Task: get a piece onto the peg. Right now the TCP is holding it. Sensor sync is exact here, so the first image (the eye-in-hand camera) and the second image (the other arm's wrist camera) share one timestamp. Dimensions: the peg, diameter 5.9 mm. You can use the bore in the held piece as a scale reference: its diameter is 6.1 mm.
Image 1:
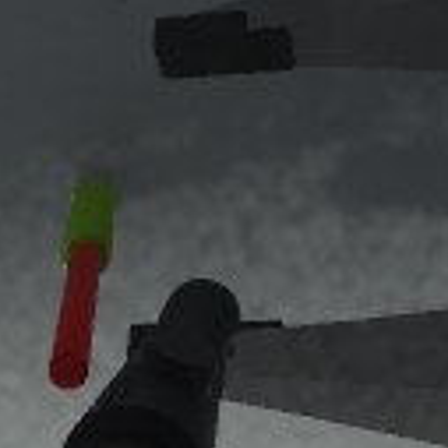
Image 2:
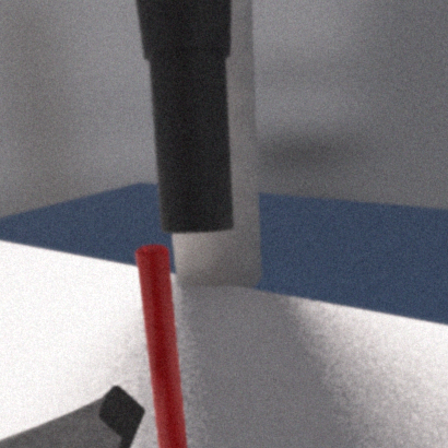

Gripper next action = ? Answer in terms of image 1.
Tilt the piece's back end 10° right, pivoting on its leading end. Shift the piece 19 mm left and 13 mm to the far side. Then guide it straight on.
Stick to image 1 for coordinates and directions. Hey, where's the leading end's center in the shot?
(203, 314)
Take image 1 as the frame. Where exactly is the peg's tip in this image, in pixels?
(68, 373)
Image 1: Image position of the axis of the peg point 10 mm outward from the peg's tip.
(64, 399)
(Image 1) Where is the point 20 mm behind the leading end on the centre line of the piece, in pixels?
(180, 366)
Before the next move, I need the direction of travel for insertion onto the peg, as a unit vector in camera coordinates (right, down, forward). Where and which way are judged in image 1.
[0.05, -0.21, 0.98]
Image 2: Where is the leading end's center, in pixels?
(197, 230)
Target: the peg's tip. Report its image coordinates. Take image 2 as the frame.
(151, 248)
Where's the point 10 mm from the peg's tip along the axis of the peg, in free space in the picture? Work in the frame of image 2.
(145, 192)
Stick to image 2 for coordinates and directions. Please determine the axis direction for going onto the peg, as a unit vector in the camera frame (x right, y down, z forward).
[0.05, 0.92, 0.39]
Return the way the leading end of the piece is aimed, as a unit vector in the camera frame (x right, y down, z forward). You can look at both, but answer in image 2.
[0.05, 0.98, 0.22]
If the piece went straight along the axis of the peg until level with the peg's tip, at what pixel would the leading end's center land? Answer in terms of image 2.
(201, 282)
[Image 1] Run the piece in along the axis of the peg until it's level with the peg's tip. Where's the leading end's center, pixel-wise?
(201, 296)
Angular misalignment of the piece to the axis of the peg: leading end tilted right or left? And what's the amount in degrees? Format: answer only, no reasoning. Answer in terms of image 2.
1° left
